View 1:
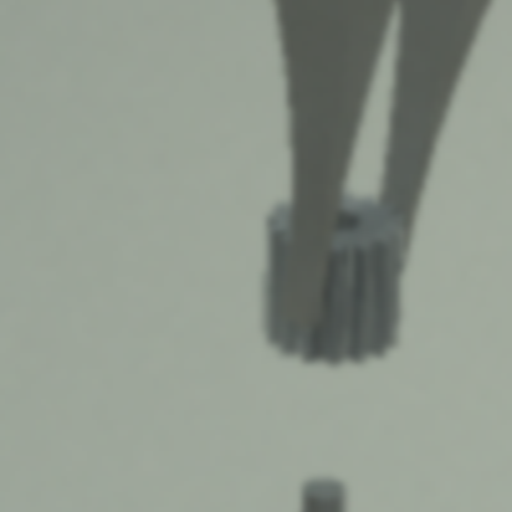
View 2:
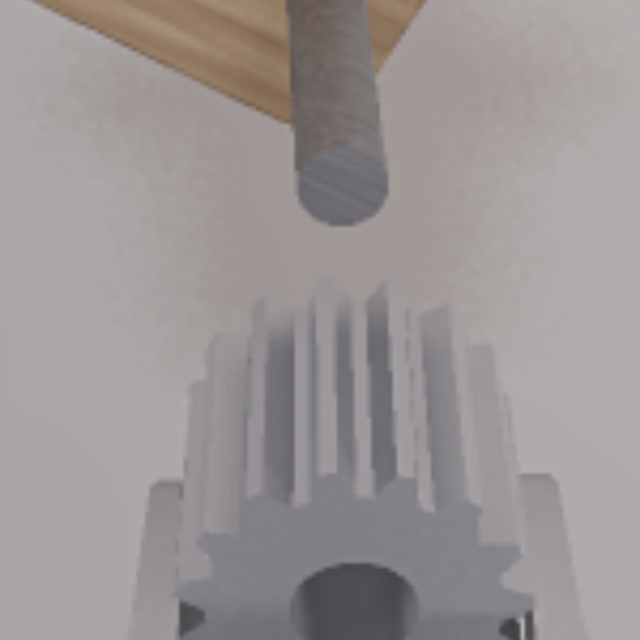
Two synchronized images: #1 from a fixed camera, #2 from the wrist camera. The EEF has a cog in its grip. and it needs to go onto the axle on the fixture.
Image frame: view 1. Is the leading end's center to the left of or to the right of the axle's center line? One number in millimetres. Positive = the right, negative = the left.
0
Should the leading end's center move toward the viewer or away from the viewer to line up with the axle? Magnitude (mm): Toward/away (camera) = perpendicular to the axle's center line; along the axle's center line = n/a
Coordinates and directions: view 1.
1 mm away
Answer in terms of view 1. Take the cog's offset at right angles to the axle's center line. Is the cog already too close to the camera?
Yes
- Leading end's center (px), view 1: [331, 335]
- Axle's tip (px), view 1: [324, 488]
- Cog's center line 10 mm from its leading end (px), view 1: [333, 280]
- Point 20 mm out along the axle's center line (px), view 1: [330, 383]
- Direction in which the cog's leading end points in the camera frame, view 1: [-0.03, 0.78, 0.62]
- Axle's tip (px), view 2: [342, 187]
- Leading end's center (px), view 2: [349, 407]
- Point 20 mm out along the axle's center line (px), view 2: [355, 327]
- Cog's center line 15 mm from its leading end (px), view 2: [353, 549]
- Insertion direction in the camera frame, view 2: [-0.05, -0.61, 0.79]
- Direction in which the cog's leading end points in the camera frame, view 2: [-0.02, -0.61, 0.79]
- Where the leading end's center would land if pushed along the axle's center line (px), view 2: [331, 190]
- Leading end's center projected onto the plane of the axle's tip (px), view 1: [322, 490]
